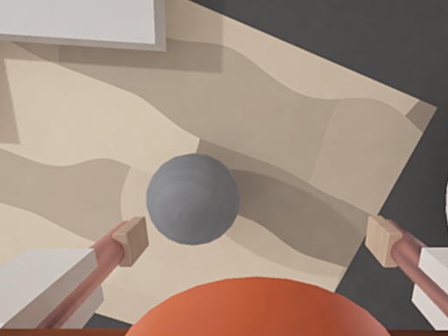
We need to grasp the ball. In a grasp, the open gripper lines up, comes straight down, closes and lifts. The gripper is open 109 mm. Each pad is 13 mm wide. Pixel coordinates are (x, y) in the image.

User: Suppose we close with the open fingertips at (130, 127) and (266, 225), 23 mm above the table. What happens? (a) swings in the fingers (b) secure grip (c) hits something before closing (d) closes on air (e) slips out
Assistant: b
